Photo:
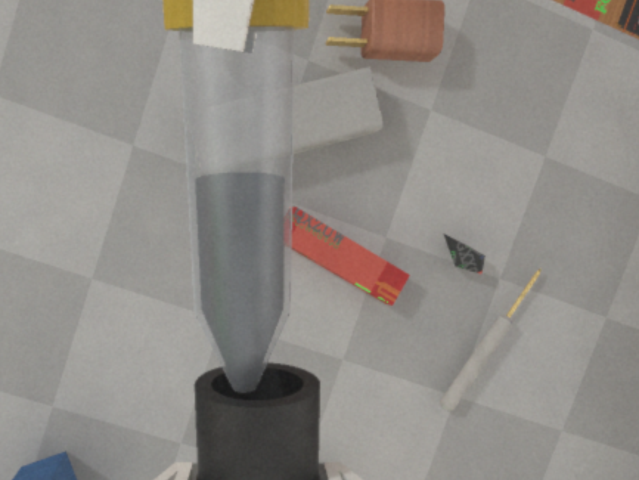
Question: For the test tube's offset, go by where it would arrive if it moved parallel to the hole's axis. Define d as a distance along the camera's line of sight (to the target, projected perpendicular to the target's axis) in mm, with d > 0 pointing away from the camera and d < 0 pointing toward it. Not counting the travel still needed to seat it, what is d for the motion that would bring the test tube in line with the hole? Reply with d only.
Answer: 4.1

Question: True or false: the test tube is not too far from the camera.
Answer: True

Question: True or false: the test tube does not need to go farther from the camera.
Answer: False

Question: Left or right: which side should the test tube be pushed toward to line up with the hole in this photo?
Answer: right

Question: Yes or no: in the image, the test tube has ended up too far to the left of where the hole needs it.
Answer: Yes

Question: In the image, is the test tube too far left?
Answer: Yes

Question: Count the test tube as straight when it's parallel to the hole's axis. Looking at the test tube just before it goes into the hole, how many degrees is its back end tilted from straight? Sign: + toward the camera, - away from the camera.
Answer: +7°

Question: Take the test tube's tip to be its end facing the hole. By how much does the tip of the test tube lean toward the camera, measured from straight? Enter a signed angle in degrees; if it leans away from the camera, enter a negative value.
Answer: -7°
